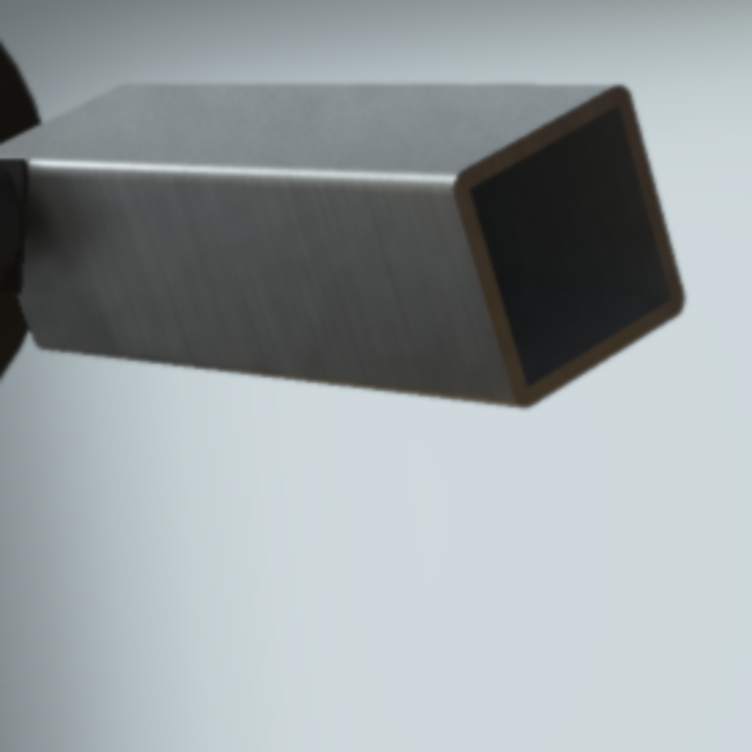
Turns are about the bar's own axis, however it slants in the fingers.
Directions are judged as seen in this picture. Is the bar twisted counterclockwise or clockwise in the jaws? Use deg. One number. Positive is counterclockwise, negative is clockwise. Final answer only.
26.3
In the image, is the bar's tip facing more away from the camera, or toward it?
toward
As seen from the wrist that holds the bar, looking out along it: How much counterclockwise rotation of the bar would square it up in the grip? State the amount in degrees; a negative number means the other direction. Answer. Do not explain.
26.3
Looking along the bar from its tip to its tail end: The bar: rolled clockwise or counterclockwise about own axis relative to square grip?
counterclockwise
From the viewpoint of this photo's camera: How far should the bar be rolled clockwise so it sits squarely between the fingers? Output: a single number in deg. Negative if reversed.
26.3
